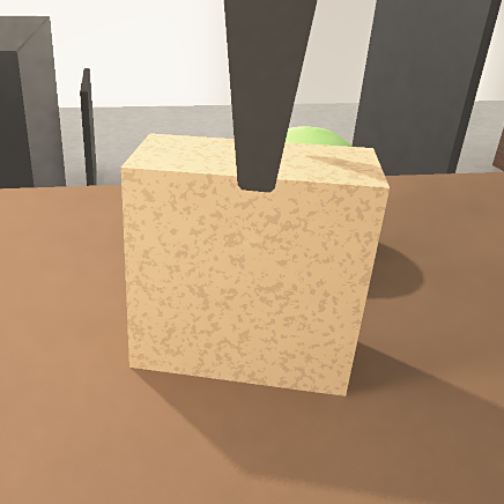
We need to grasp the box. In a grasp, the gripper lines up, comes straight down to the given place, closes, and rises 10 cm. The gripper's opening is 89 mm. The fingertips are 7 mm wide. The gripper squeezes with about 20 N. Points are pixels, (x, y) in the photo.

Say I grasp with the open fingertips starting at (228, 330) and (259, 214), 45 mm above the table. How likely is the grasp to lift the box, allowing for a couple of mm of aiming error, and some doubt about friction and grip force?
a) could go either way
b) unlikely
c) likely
c
